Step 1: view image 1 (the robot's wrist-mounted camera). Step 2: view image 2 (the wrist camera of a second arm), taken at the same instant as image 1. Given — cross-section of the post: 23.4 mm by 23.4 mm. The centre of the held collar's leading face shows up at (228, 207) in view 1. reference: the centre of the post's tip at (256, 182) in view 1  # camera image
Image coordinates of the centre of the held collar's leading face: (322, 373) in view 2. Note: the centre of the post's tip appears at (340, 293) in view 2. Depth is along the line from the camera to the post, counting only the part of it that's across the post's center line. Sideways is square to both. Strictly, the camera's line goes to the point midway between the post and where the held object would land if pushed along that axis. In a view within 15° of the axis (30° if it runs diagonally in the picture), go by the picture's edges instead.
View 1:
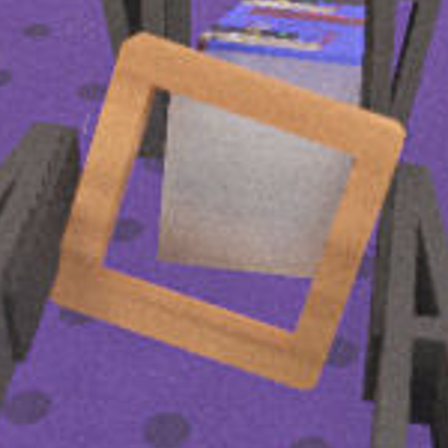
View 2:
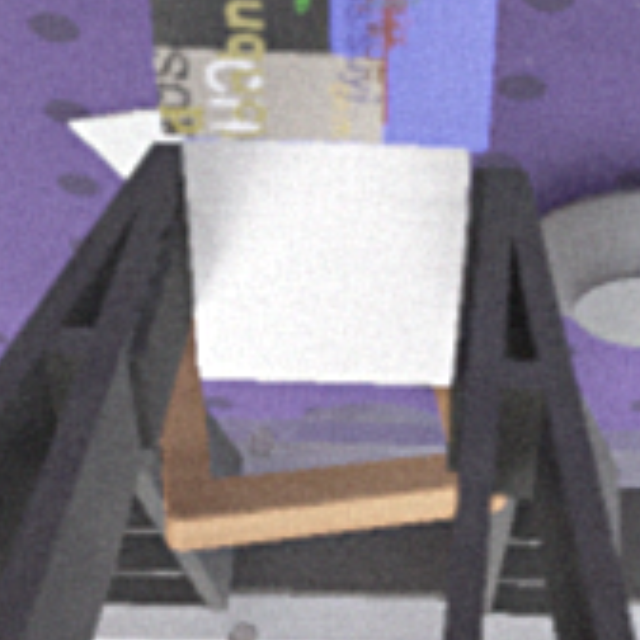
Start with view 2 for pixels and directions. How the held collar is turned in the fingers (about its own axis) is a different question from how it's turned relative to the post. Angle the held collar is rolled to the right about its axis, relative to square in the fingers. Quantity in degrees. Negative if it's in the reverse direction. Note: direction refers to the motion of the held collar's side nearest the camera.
13
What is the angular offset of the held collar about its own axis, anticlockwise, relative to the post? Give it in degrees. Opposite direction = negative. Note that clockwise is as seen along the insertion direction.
-13
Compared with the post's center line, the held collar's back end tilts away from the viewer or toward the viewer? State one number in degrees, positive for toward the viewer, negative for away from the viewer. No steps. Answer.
-1
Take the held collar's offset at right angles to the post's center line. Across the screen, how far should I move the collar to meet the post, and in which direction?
1.9 mm to the right
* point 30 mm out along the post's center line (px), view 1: (222, 259)
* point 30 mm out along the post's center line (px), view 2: (342, 498)
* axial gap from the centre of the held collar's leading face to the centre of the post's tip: 0.0112 m
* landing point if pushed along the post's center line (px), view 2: (320, 291)
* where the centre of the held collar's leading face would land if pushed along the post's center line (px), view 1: (240, 182)
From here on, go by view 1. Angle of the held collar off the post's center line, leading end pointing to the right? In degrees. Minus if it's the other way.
2
